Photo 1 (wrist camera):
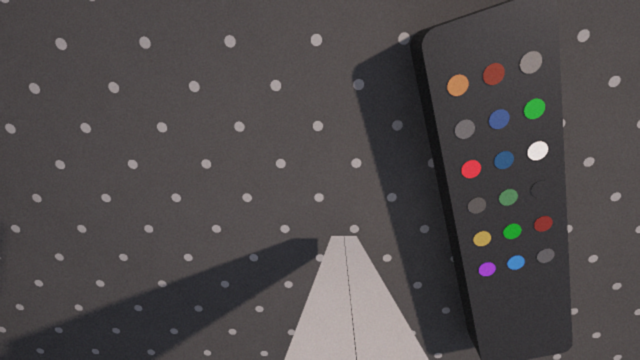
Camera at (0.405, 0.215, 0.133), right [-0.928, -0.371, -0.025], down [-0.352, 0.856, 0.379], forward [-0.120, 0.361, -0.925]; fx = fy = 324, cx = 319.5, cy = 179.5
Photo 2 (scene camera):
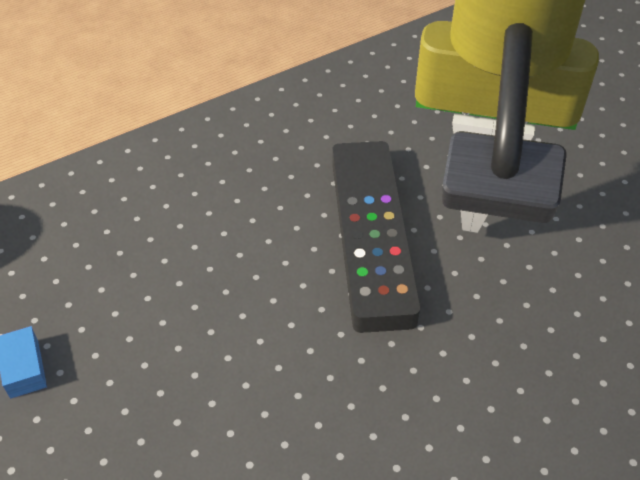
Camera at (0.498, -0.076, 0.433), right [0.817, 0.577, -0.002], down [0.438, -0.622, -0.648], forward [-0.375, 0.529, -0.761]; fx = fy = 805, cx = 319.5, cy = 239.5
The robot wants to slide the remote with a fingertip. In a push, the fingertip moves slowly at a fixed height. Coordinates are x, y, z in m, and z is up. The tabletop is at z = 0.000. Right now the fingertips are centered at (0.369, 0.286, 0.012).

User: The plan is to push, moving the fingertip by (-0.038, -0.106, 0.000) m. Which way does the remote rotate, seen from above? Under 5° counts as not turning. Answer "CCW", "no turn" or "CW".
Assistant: CW

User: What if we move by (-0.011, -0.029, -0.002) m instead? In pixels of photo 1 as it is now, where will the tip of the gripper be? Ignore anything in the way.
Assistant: (394, 196)
